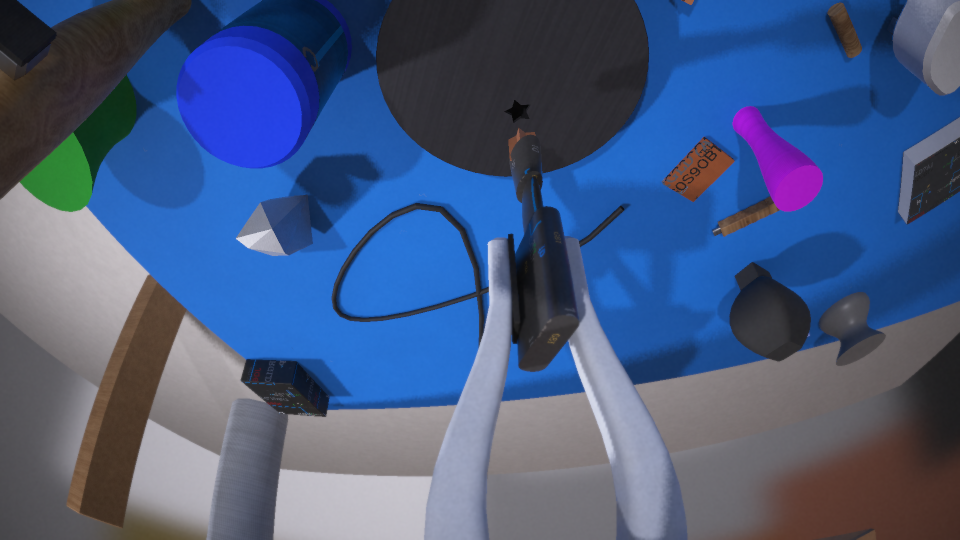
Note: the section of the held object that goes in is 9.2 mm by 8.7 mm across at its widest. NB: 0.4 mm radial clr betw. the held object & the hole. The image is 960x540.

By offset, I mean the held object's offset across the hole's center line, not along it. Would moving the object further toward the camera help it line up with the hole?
No
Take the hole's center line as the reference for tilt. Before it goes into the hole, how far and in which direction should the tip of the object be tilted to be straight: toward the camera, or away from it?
4° toward the camera
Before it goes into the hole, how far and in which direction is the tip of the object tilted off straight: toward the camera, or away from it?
4° away from the camera
